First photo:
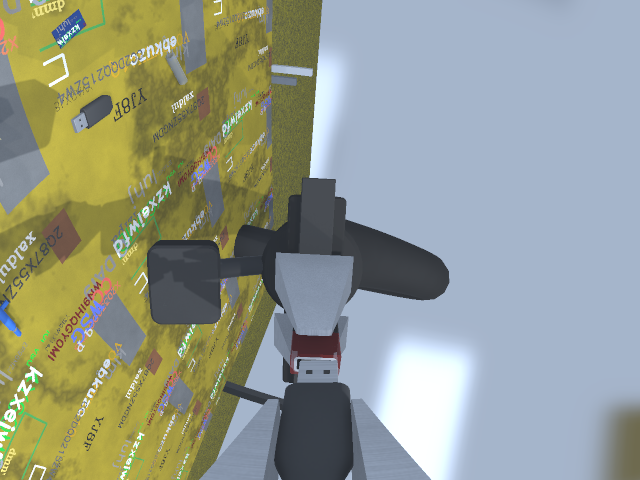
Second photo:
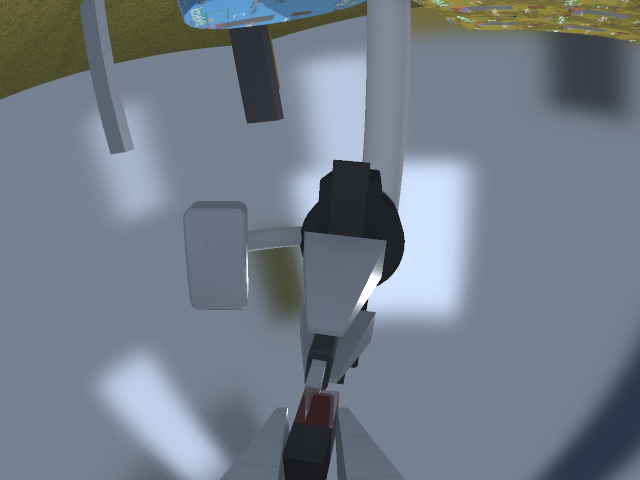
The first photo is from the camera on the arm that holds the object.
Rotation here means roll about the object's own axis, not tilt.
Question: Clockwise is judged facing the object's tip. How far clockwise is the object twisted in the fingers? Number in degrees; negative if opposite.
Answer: 3.2
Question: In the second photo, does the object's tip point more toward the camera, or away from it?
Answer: Toward
